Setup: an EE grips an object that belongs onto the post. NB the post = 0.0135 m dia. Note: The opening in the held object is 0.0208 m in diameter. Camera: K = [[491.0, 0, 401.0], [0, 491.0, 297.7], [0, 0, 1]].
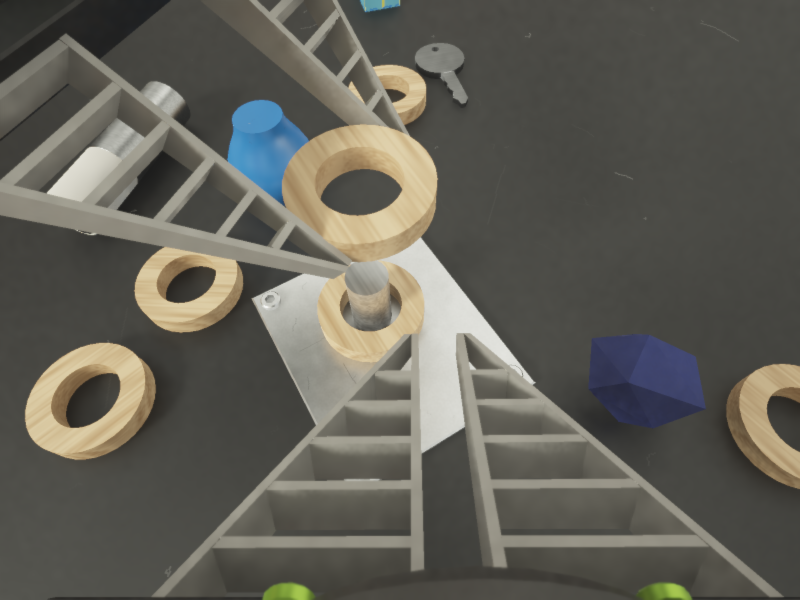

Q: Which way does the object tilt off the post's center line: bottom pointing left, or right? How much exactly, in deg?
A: 0°
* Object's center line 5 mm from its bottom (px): (360, 187)
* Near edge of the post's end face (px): (369, 295)

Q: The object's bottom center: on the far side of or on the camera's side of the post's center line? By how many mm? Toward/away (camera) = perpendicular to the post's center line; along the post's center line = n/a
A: 1.0 mm to the camera's side

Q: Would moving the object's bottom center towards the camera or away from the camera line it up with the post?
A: Away
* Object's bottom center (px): (362, 201)
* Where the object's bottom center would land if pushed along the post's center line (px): (373, 278)
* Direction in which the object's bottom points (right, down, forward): [0.02, 0.48, 0.88]
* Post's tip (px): (366, 276)

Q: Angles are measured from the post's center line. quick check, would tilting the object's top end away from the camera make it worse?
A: no

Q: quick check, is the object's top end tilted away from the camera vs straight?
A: no
